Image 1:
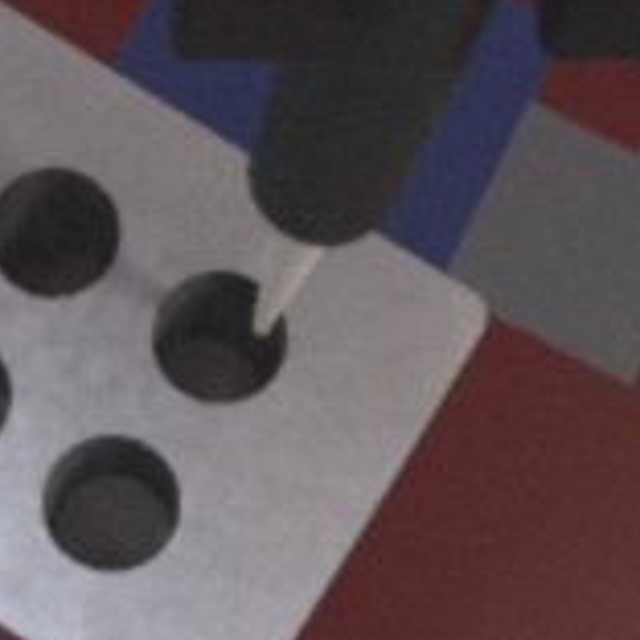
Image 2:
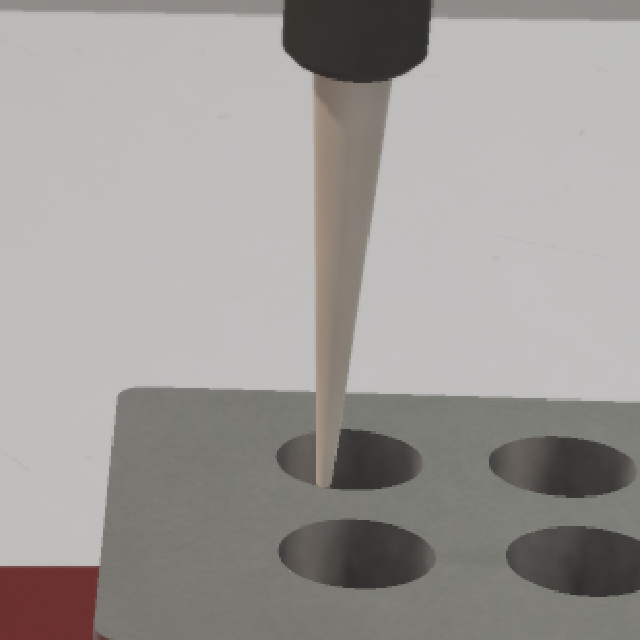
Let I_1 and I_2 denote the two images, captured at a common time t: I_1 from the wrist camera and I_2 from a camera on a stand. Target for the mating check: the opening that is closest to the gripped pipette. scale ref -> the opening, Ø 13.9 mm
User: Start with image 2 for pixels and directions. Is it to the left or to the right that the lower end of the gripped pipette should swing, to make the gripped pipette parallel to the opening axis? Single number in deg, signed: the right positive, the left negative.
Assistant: 1.3
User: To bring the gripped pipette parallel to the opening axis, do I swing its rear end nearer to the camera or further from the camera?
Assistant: further
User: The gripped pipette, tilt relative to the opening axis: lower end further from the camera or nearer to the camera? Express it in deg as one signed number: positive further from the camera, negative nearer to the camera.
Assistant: 6.6
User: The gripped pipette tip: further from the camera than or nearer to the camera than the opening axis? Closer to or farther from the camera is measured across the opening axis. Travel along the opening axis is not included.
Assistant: nearer
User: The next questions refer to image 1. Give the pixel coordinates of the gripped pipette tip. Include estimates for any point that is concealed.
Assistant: (260,327)
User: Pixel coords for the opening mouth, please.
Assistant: (219,337)
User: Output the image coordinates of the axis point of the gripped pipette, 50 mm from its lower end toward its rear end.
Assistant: (340,130)
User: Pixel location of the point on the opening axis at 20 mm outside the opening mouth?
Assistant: (231,298)
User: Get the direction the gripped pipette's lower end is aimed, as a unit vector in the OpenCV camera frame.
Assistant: [-0.05, 0.45, 0.89]
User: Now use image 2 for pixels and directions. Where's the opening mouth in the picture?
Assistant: (356,553)
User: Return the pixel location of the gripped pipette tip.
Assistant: (323,483)
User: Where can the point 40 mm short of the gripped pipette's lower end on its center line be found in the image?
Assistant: (354,57)
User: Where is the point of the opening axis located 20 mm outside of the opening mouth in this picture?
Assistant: (367,342)
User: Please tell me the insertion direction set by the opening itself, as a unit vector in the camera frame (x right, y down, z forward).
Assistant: [-0.03, 0.93, 0.36]
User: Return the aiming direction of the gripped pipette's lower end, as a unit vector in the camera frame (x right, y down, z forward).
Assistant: [-0.04, 0.88, 0.47]
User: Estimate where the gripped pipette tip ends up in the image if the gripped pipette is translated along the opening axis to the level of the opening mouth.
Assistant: (320,560)
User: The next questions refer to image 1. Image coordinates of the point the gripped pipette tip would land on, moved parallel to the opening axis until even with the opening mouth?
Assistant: (255,340)
